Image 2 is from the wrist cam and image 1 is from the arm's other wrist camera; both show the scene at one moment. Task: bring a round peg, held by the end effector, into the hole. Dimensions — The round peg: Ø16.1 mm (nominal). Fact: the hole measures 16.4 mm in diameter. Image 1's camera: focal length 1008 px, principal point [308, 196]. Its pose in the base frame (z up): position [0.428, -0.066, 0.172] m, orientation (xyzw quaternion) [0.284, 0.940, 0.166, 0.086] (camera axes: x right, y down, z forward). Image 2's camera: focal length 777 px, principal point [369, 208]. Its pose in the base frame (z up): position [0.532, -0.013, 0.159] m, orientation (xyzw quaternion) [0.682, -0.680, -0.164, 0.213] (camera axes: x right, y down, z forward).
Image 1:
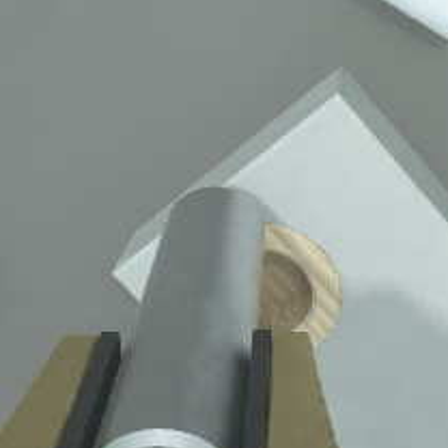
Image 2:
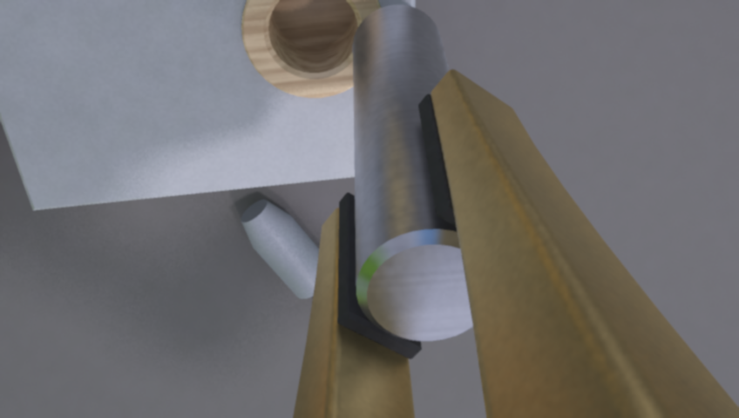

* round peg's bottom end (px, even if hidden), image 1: [215, 230]
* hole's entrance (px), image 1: [263, 297]
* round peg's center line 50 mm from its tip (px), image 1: [182, 400]
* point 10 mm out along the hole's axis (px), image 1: [257, 325]
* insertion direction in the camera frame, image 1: [0.07, -0.36, 0.93]
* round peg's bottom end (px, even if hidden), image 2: [396, 45]
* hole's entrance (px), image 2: [313, 32]
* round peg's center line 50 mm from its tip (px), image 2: [417, 198]
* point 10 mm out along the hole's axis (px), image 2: [313, 51]
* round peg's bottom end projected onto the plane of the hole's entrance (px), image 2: [395, 40]
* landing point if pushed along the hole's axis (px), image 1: [218, 223]
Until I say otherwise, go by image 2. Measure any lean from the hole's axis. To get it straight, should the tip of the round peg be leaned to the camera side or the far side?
Lean it 3° to the far side.
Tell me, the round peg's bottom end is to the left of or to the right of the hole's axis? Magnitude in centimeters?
right, 1.46 cm
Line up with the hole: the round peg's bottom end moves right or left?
left
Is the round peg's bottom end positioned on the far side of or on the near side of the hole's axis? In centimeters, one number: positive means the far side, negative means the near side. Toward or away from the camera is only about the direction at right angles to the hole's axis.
0.38
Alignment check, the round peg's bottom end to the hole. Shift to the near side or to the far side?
near side
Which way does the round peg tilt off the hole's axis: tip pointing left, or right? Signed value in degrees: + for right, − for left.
3
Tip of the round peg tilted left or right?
Right
